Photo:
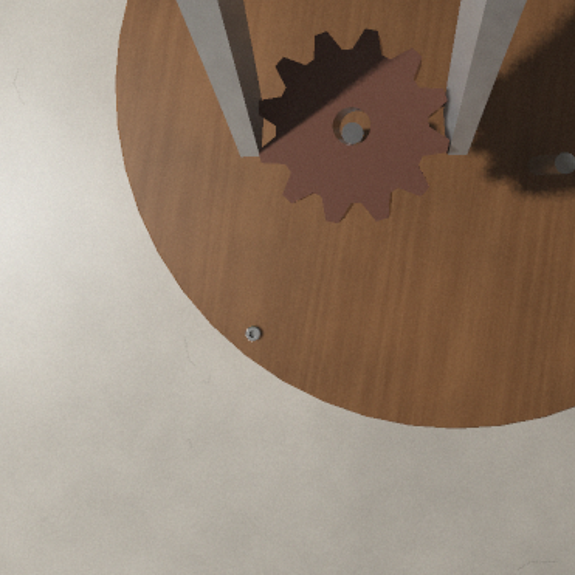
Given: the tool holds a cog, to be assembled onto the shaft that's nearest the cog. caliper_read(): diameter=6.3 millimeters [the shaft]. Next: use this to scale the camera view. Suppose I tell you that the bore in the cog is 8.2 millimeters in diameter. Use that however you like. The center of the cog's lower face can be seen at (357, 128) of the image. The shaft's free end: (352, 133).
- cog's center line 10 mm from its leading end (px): (353, 126)
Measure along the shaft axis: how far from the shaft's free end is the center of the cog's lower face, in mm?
Can't tell exactly when looking along the axis: probably 31 to 53 mm. A side view would help.
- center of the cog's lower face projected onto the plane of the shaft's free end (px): (356, 138)
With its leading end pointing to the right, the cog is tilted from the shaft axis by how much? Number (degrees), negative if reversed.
+5.3
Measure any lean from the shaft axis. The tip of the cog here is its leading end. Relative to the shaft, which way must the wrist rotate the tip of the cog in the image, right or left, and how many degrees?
Left, 5.3 degrees
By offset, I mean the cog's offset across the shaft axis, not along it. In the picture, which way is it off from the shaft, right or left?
right
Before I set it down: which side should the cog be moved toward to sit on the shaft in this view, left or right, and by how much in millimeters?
Left, 1.3 millimeters
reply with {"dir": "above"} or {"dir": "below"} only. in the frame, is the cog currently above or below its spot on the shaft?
{"dir": "below"}
